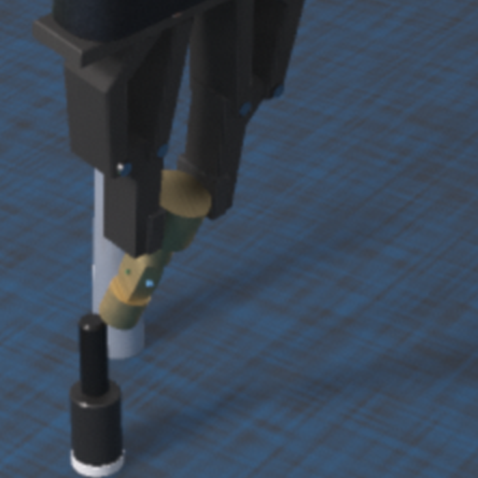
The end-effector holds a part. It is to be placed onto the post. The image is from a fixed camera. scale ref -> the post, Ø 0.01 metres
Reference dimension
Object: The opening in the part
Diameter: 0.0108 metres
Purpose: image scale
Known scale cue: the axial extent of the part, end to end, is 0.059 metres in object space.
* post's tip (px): (92,319)
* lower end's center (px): (118,314)
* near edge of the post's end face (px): (92,325)
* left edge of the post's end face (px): (81,319)
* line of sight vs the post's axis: 55.9 degrees
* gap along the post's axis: 2.9 mm
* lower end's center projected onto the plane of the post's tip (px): (118,321)
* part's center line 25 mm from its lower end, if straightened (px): (116,251)
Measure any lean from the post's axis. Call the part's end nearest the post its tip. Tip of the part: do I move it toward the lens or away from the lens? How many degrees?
Toward the lens, 13.3°
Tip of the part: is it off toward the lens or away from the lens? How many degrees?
Away from the lens, 13.3°
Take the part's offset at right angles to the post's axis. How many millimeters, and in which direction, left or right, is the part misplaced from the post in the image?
8.6 mm, right
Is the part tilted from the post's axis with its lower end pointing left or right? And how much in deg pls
20.4 degrees left
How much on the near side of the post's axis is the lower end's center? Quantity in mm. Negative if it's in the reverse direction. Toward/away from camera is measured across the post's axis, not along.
1.9
